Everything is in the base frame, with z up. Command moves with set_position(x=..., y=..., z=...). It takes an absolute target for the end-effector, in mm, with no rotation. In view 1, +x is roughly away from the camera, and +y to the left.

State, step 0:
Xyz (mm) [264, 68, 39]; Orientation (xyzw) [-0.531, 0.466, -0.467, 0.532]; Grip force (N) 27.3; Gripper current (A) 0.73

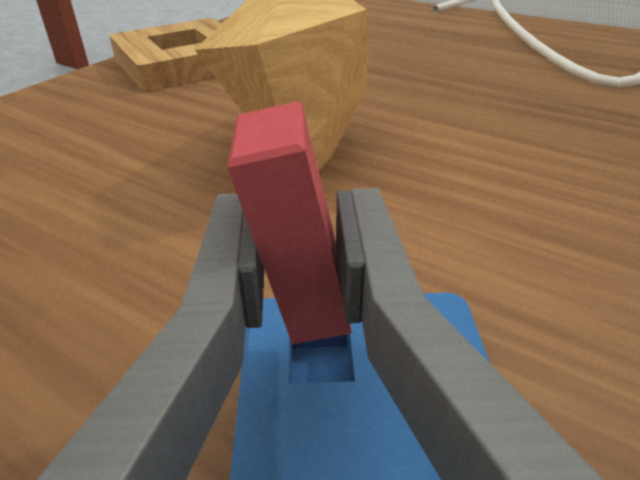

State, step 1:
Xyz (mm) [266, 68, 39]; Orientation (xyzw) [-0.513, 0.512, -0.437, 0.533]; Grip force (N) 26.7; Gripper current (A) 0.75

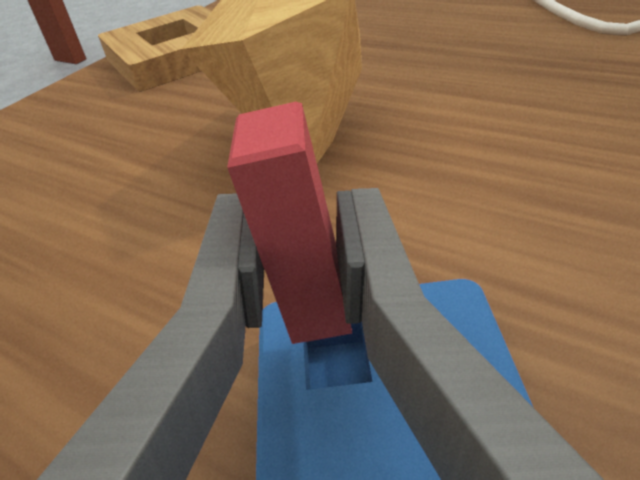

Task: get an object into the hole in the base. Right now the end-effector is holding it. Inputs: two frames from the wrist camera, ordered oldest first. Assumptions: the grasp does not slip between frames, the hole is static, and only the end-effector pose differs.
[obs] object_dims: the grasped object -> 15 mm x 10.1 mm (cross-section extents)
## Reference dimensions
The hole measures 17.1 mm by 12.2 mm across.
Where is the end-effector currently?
[266, 68, 39]

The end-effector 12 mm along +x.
set_position(x=278, y=68, z=39)
